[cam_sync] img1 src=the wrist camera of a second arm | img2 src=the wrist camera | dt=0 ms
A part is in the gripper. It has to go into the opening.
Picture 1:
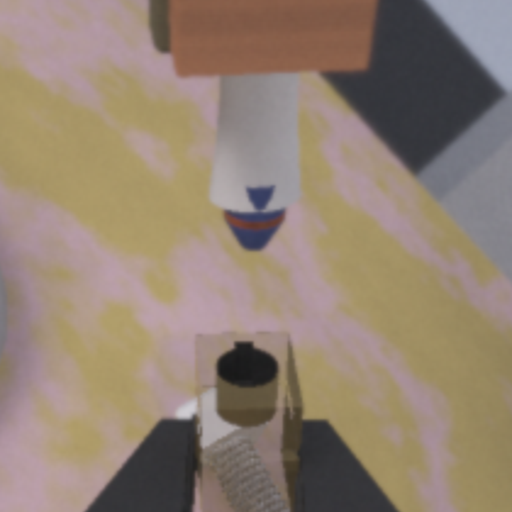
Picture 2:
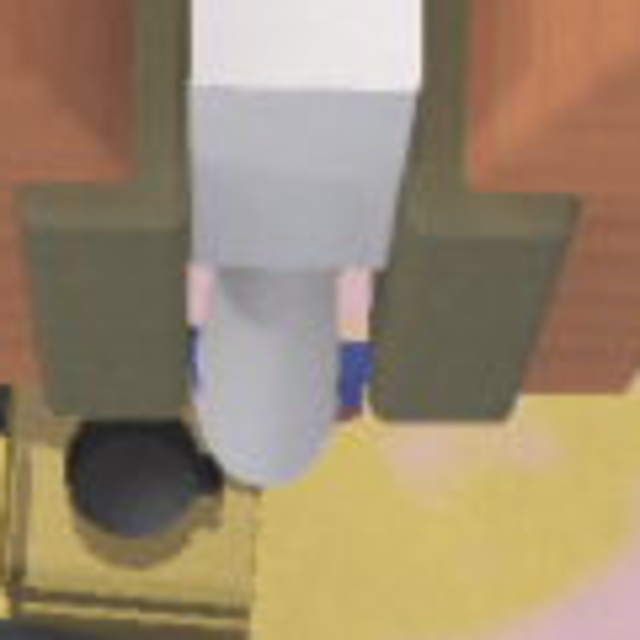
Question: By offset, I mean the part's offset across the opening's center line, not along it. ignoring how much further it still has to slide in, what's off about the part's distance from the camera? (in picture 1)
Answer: it's too far

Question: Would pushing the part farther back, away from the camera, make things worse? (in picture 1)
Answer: Yes

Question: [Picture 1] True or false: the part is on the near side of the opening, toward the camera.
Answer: False

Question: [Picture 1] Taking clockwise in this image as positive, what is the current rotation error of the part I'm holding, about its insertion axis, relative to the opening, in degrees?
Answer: -4°

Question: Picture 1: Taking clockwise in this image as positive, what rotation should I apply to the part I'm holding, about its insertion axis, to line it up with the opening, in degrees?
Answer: +4°
